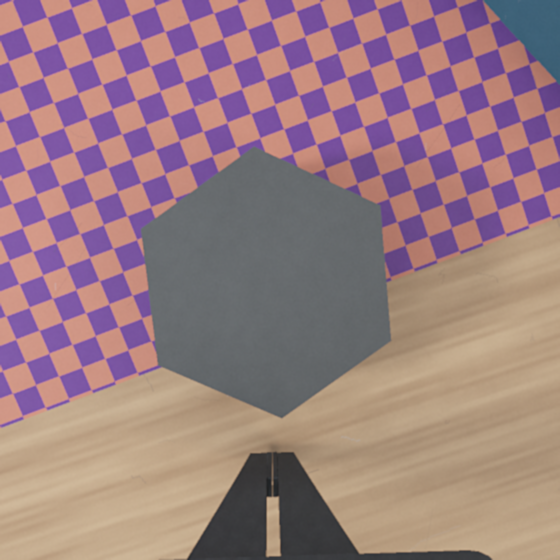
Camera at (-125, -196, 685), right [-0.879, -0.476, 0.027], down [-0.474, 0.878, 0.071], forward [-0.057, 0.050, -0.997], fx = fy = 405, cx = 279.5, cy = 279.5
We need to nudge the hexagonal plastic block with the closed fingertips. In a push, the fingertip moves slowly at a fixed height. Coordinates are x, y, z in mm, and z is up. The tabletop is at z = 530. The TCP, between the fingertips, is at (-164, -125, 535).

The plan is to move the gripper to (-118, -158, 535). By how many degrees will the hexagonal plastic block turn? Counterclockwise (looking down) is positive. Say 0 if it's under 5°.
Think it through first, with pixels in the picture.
The push goes from (272, 460) to (205, 332).
In the picture, it goes mostly up.
The center of mass is at (268, 280).
The push's line passes left of the center of mass.
Pushing up, left of the center of mass, turns it clockwise.
Answer: -14

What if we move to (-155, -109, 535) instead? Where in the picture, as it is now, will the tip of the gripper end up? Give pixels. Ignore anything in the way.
(231, 486)
